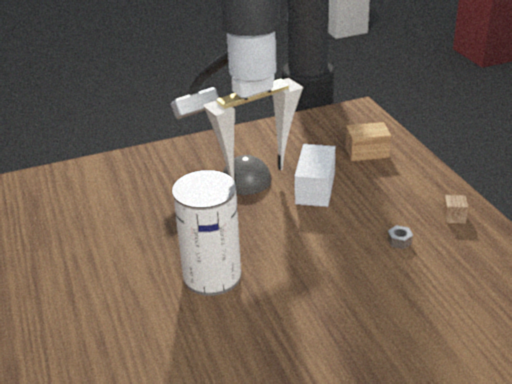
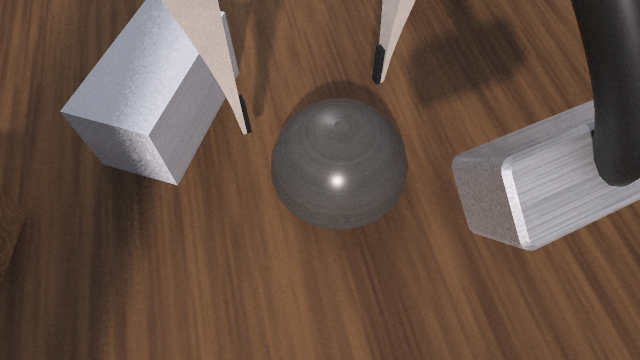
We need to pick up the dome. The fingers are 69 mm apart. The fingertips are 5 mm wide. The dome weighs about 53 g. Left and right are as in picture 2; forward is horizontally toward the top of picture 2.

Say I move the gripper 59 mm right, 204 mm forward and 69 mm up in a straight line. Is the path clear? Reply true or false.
false
